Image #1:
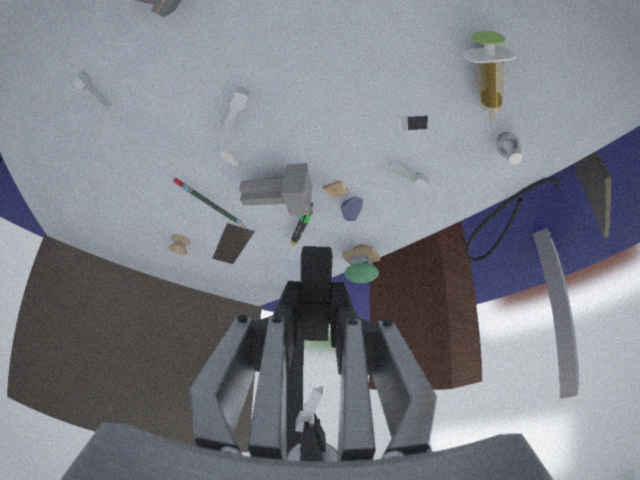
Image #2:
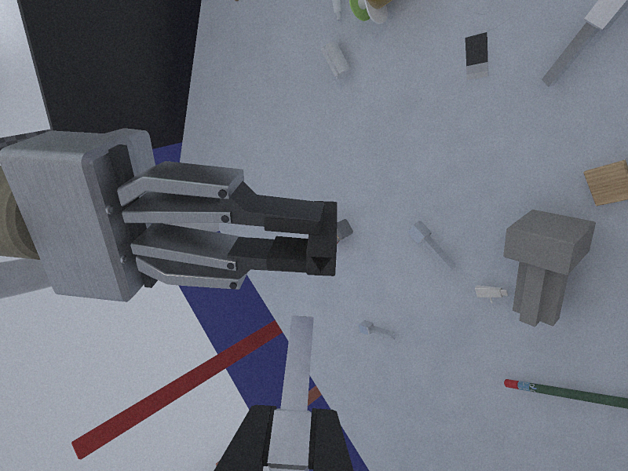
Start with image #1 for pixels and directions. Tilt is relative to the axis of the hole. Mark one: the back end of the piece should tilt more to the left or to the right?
right
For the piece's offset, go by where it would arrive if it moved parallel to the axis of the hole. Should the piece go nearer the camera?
No
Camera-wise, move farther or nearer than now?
Farther
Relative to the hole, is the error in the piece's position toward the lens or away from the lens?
Toward the lens
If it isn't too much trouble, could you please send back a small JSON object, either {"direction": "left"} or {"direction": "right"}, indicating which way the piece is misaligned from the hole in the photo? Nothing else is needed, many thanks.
{"direction": "right"}
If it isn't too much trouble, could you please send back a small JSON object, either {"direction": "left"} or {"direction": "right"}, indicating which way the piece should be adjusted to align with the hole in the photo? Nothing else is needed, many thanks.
{"direction": "left"}
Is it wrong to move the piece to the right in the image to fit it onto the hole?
Yes
